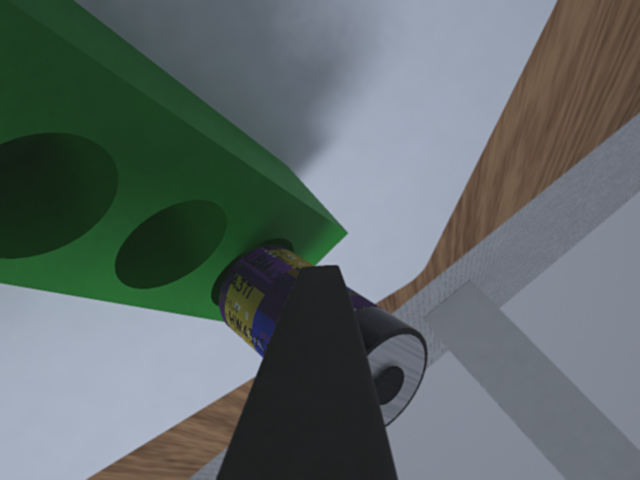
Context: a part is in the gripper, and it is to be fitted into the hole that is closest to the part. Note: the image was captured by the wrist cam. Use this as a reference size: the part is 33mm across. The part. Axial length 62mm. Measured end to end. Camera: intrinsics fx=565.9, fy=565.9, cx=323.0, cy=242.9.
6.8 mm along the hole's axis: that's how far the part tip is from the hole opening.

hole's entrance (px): (253, 273)
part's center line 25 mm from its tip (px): (305, 322)
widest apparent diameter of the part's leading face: 97 px
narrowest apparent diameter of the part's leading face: 71 px
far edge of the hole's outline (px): (266, 290)
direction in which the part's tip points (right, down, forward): [-0.62, -0.36, 0.70]
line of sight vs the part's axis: 43°
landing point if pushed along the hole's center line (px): (250, 275)

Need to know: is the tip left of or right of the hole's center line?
left

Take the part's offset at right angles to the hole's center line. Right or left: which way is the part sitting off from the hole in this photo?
left

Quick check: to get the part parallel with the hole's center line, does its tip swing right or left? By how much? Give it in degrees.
10° right

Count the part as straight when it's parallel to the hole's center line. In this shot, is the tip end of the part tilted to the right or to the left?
It's tilted to the left.

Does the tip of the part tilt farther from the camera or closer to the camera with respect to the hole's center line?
farther

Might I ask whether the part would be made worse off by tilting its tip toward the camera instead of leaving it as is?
No
